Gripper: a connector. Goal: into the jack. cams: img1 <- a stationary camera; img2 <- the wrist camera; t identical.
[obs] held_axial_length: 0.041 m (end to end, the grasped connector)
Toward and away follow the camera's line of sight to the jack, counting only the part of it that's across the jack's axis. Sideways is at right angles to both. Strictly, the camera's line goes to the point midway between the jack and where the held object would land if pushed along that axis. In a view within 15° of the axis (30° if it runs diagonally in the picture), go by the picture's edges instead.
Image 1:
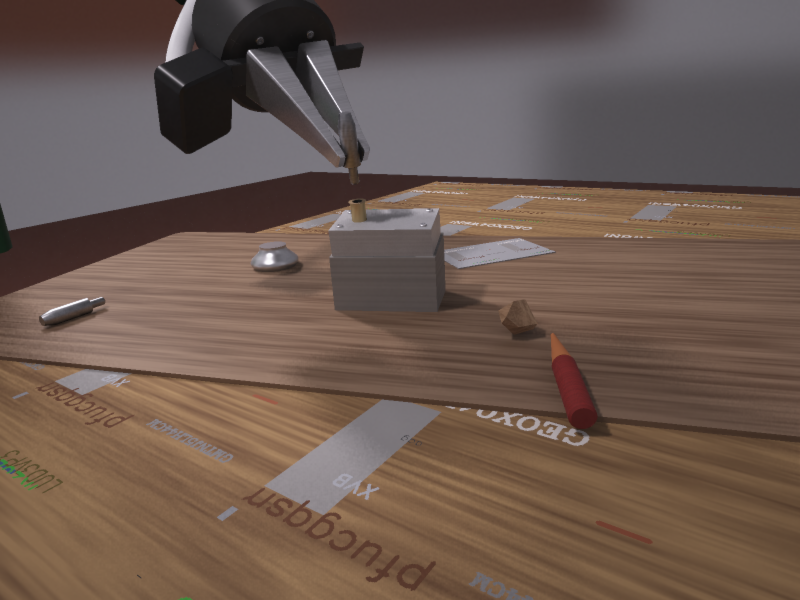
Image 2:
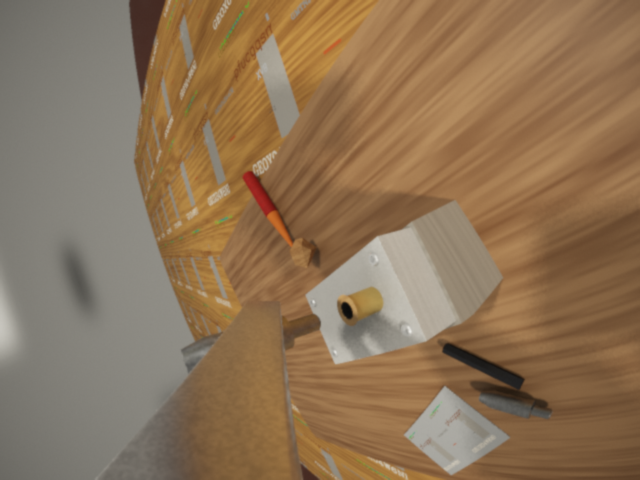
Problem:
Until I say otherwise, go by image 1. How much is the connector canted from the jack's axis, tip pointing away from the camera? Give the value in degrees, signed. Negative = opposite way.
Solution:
2
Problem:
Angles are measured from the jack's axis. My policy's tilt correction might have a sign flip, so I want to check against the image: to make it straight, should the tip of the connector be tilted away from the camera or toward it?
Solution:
The tip should be tilted toward the camera.
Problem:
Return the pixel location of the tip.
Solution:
(355, 183)
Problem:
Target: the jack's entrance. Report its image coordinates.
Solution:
(357, 201)
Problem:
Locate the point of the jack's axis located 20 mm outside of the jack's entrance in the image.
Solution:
(353, 168)
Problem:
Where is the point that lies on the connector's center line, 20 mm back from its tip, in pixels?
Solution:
(350, 150)
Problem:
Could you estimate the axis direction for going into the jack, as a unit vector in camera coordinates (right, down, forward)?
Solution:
[0.09, 0.88, 0.46]
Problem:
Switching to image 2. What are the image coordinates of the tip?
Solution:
(317, 321)
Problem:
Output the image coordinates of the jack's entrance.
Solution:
(347, 310)
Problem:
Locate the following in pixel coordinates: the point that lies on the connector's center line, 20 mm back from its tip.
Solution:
(257, 340)
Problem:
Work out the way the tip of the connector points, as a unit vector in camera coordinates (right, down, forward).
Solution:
[0.84, -0.16, 0.53]
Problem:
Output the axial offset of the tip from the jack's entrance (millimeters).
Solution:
11.2
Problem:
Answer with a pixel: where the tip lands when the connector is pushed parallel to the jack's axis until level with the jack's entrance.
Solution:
(346, 309)
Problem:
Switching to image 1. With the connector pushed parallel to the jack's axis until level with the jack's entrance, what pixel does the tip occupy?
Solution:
(357, 201)
